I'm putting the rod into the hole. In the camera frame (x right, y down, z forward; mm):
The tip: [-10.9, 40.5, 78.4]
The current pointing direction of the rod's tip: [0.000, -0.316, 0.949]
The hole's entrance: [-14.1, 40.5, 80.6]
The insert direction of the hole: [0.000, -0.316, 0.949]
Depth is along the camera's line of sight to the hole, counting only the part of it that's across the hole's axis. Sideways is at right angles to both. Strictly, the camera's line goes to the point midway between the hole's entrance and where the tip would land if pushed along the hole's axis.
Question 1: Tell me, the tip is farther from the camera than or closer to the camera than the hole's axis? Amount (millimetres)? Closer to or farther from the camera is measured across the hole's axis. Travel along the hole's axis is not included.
Closer, 1.3 mm
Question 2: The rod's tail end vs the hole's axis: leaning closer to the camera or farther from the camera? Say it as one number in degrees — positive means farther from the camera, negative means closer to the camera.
0
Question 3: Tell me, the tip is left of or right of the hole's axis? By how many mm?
Right, 3.1 mm
